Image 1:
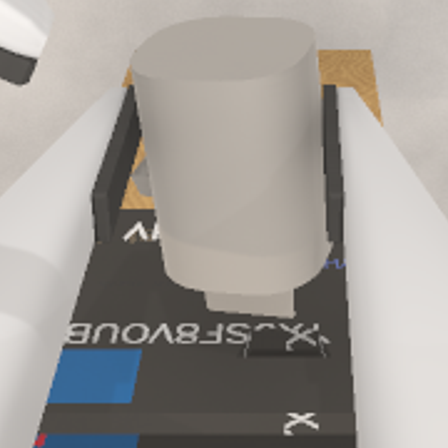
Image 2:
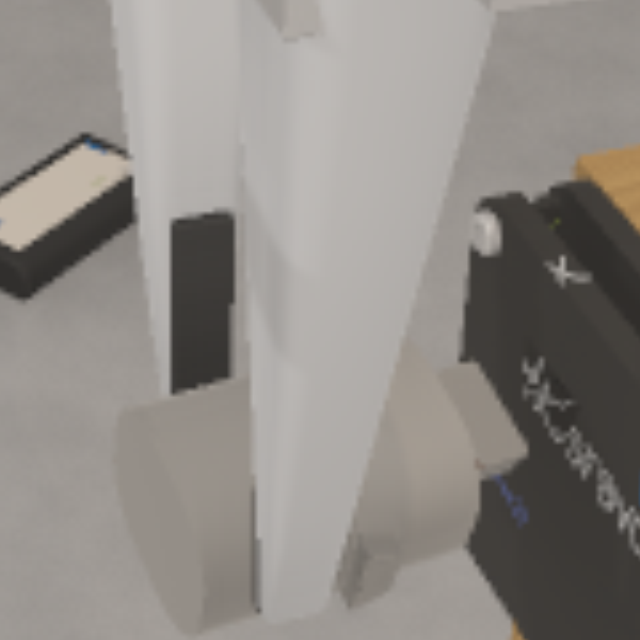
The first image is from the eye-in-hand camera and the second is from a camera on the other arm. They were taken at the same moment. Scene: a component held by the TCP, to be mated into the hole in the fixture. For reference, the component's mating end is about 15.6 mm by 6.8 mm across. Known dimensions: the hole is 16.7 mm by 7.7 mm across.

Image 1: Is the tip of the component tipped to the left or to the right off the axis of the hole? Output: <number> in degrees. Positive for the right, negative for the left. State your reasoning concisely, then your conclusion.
Tip at [256, 302]
30 mm back along its center line: [236, 149]
If it were straight, that would be at [253, 149]
The difference has a component of 16.8 px to the left
At about 6.22 px/mm, that's 16.8 / 6.22 = 2.7 mm
Its rear end leans asin(2.7 / 30) = 5° that way, so its tip points to the right
Answer: 5

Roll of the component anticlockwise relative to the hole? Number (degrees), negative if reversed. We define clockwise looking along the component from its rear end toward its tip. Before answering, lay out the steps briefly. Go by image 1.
Across its tip, its midline runs from [217, 299] to [296, 306]
Matched to the hole, that would run from [215, 305] to [298, 299]
So it's rolled about 15° clockwise
Answer: -15

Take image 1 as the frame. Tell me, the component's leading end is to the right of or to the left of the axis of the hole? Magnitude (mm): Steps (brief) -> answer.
Tip at [256, 302], hole at [284, 343]
Gap along the axis ≈ 10.0 mm
Pushed straight in, it lands at [257, 349]
Its miss has a component of 26.6 px to the left
Scale that way ≈ 5.64 px/mm
Offset = 26.6 / 5.64 = 4.7 mm
Answer: left, 4.7 mm

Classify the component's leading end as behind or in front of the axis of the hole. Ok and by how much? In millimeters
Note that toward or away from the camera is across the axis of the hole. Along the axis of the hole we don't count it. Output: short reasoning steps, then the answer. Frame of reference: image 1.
Image 1: tip at [256, 302], hole at [284, 343]
Image 2: tip at [497, 420], hole at [548, 391]
Let g be the gap along the axis, d the offset away from image 1's camera, and s the offset to the right in image 1
s ≈ -4.7 mm
In image 1 it looks 6.9 mm out along the axis: 0.79 g + 0.62 d + 0.01 s = 6.9
In image 2 it looks 2.1 mm across the axis (down is positive): 0.74 d - 0.67 s = 2.1
Solving: g = 9.9 mm, d = -1.4 mm
Answer: in front, 1.4 mm
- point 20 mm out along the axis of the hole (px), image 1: [283, 248]
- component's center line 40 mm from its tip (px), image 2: [216, 505]
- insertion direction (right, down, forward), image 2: [0.89, -0.14, 0.44]
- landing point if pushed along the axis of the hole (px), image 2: [565, 403]

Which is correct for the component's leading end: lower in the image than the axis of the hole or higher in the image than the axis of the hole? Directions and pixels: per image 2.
lower
